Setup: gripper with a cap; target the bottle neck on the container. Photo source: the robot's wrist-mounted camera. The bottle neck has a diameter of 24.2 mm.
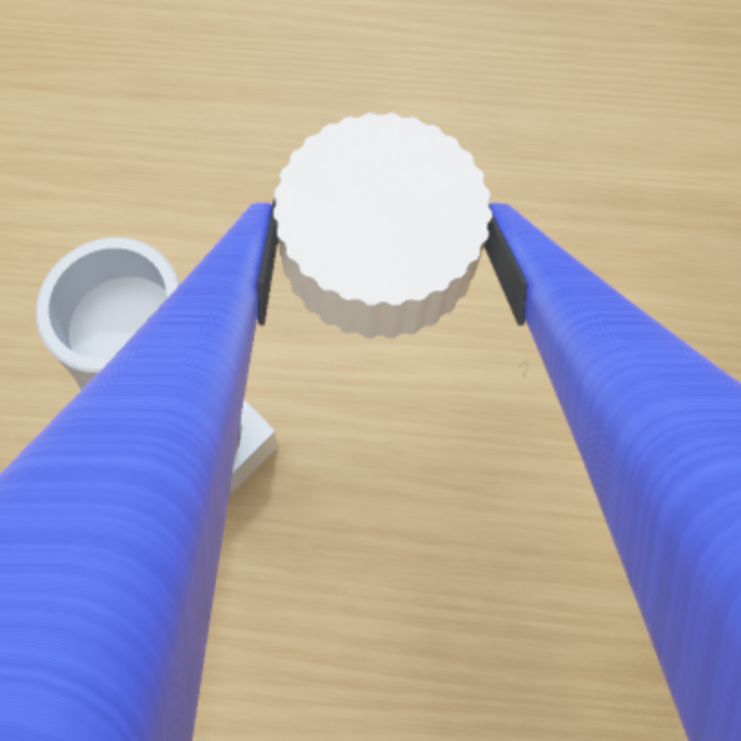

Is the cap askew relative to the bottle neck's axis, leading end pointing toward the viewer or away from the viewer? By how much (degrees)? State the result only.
toward, 1 degree
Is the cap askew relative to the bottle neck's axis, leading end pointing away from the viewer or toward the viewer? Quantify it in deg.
toward, 1 degree
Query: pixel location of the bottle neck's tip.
(107, 301)
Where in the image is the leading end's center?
(378, 244)
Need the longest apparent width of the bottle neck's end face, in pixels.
143 px
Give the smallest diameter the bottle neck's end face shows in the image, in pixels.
125 px
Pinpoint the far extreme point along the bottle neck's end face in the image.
(97, 241)
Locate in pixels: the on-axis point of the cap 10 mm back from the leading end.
(381, 214)
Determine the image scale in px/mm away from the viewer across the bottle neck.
5.5
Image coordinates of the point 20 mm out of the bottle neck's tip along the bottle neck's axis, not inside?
(77, 253)
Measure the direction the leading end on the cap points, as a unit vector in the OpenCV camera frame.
[0.02, 0.48, 0.88]
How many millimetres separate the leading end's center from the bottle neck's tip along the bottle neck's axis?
16.9 mm
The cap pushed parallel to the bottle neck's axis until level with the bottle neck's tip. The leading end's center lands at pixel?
(374, 285)
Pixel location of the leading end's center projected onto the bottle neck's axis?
(82, 261)
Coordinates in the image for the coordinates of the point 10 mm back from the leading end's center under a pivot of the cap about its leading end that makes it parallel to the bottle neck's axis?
(382, 215)
